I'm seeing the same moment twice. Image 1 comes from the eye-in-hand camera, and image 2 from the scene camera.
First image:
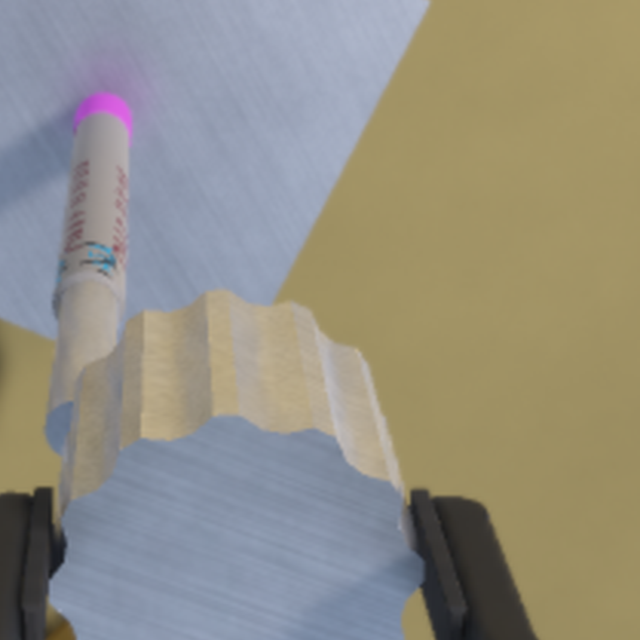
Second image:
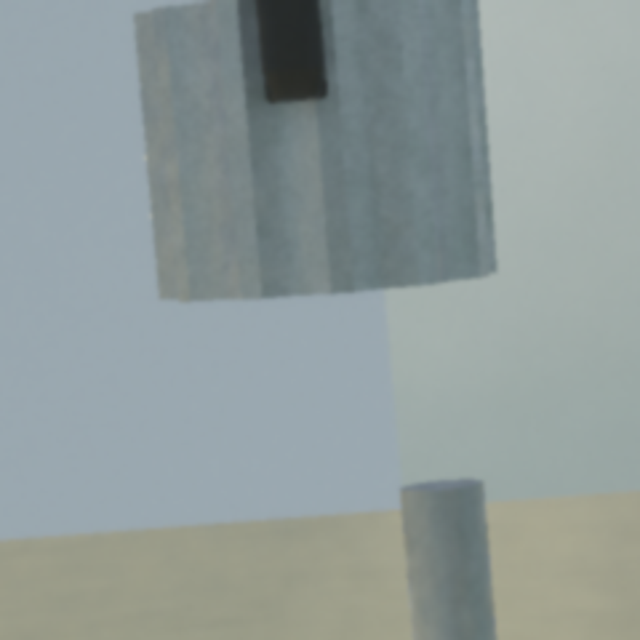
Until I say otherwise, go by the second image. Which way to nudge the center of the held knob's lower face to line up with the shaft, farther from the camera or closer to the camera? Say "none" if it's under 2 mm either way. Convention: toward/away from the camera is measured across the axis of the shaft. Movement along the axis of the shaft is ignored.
Closer
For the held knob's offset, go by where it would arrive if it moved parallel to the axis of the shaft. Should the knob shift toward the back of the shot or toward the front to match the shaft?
Toward the front
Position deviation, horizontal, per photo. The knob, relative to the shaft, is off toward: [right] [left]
Left
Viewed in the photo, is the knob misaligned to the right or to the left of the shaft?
Left
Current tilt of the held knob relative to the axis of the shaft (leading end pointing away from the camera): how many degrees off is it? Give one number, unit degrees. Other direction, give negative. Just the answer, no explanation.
1
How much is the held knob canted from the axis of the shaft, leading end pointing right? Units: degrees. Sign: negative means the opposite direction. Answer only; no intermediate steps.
-1
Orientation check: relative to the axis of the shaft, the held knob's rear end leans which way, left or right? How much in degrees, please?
Right, 1°
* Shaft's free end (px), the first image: (79, 430)
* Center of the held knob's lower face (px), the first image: (225, 437)
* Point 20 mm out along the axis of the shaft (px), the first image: (70, 545)
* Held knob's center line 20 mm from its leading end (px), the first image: (235, 571)
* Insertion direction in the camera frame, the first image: [-0.02, -0.37, 0.93]
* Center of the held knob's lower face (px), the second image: (328, 286)
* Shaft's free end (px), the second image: (441, 485)
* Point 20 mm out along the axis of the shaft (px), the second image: (417, 209)
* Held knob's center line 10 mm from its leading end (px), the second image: (317, 154)
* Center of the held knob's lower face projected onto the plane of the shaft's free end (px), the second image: (346, 476)
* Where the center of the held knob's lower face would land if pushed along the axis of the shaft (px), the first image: (217, 362)
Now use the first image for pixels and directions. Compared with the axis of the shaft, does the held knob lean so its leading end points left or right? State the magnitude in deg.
Right, 1°
